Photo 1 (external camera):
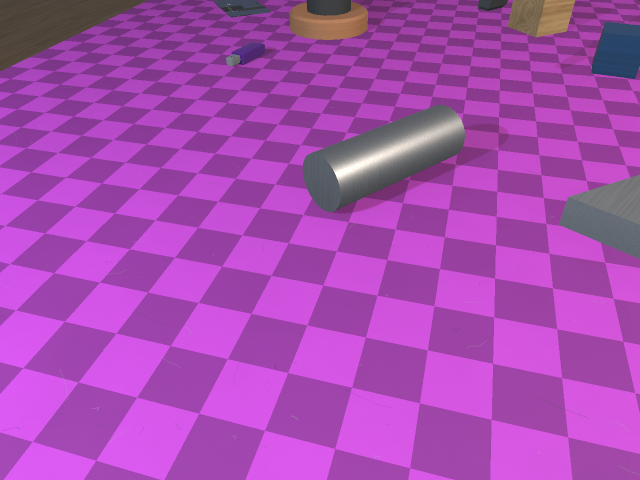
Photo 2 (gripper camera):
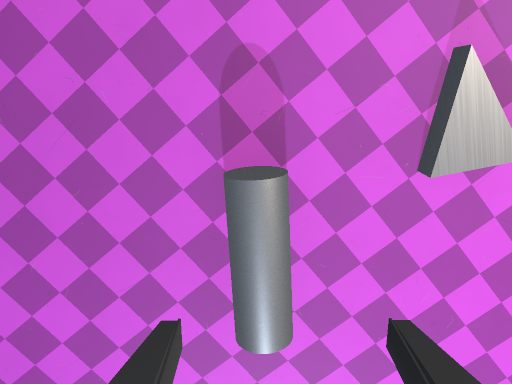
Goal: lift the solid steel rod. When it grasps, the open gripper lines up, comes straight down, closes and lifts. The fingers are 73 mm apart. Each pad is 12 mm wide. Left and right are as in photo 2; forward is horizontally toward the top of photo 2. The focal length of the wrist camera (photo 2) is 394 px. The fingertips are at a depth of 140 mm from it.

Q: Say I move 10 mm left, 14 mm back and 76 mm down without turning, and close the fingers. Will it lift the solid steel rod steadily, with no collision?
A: No.

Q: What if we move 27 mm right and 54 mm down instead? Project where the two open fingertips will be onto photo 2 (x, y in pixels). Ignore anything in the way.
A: (256, 265) and (406, 264)

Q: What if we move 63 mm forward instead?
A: (171, 158) and (405, 158)

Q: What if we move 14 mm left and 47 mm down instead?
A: (169, 272) and (324, 271)

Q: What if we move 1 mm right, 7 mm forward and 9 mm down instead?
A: (189, 302) and (384, 302)

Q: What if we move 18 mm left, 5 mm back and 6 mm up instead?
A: (125, 356) and (338, 355)

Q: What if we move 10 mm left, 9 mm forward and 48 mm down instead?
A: (178, 253) and (334, 253)
